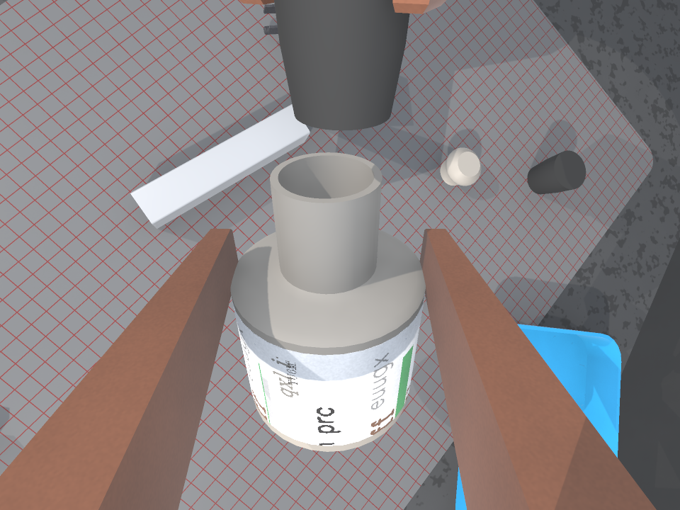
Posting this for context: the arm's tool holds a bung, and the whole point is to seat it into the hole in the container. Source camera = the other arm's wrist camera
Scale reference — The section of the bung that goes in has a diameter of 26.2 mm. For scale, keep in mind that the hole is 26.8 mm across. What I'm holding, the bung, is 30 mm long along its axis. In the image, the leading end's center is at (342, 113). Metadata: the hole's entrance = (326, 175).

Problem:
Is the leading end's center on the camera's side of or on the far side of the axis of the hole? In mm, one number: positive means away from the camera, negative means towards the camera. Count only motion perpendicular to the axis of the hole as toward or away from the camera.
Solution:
-10

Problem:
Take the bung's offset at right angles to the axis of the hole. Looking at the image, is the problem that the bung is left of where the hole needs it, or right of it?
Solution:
It's right of it.

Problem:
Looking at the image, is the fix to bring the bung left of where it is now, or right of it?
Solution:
The fix is to bring it left.

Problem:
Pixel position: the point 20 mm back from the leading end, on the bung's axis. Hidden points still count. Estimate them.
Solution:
(342, 13)

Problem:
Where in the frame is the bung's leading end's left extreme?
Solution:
(294, 113)

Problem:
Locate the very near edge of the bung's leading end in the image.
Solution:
(343, 130)

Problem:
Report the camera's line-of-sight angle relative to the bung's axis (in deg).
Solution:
72 degrees

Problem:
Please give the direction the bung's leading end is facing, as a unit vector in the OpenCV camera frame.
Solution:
[0.00, 0.80, 0.60]

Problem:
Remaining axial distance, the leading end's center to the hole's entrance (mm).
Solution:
21 mm

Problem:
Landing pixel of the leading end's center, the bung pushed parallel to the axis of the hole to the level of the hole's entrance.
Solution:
(342, 192)

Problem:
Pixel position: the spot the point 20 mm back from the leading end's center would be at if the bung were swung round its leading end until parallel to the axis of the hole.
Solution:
(342, 13)
